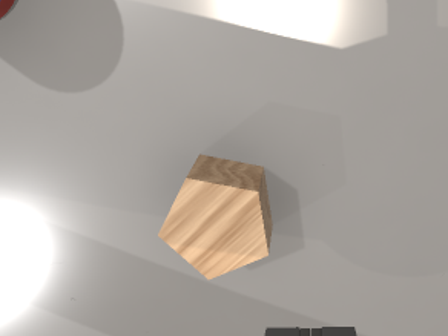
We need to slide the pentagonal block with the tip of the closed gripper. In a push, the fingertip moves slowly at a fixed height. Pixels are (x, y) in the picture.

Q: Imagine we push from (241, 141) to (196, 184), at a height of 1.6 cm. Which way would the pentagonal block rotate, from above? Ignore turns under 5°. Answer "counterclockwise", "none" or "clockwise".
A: counterclockwise
